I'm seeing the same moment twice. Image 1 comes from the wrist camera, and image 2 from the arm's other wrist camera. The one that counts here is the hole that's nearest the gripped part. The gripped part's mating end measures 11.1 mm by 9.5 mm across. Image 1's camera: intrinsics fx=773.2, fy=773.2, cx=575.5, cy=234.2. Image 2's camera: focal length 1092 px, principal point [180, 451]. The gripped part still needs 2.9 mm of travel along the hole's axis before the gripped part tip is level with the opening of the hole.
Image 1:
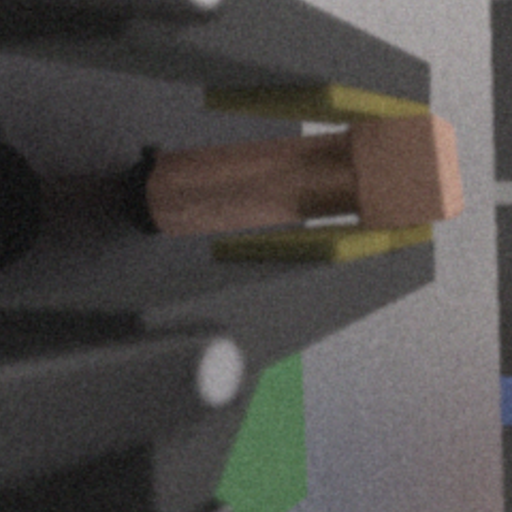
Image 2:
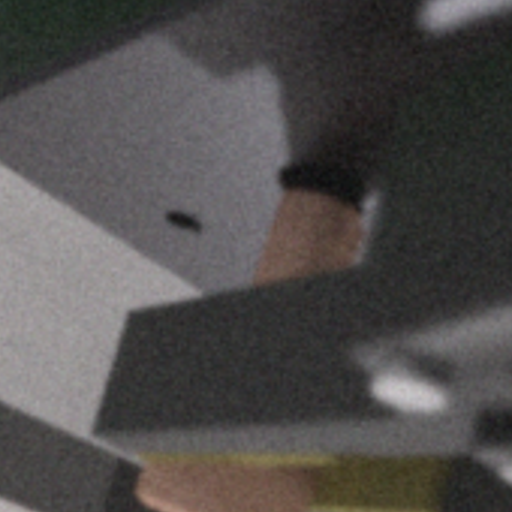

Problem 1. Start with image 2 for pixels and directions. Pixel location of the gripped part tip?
[323, 204]
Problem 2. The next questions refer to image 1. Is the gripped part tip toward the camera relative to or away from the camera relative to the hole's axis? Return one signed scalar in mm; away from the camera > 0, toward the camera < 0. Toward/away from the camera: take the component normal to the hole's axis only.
-2
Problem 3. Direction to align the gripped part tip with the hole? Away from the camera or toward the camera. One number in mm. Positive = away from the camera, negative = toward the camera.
2
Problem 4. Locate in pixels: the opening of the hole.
[153, 196]
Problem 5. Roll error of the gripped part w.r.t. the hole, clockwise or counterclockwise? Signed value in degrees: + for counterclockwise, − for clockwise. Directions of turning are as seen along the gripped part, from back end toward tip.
0
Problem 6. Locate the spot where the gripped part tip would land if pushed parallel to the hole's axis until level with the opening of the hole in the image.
[145, 200]
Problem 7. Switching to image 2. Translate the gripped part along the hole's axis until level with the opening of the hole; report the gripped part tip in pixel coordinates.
[329, 182]
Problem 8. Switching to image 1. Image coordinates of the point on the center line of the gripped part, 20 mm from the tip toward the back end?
[317, 183]
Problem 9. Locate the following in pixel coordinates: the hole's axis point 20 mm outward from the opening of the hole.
[290, 196]
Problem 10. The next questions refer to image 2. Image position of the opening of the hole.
[322, 186]
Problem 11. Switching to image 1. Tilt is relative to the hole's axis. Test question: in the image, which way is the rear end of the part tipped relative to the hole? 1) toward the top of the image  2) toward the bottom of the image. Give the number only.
1
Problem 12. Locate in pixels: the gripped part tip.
[164, 200]
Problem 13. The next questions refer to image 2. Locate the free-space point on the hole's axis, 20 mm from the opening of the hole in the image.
[278, 347]
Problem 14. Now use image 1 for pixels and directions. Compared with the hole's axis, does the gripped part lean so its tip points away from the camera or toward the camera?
Toward
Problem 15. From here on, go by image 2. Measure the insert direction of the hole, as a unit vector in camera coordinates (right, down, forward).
[0.27, -0.93, 0.23]
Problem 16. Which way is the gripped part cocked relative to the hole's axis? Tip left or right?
Right
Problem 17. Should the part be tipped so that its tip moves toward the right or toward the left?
Its tip should move toward the left.
